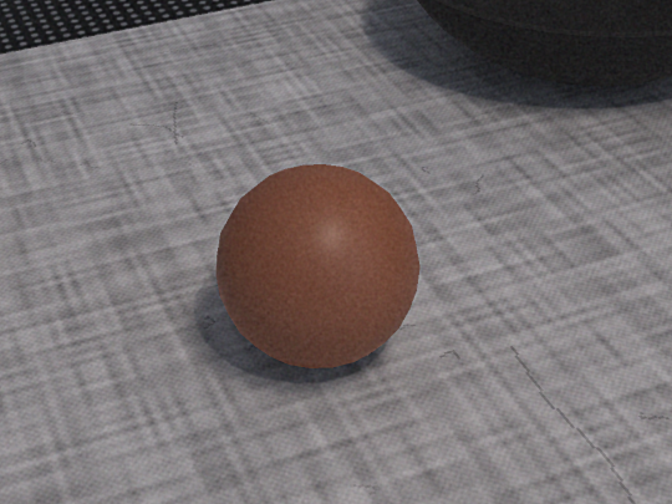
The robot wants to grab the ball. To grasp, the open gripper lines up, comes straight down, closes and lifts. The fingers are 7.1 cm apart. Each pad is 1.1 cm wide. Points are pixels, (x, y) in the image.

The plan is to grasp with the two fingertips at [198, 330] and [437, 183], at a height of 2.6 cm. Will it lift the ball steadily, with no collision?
Yes.
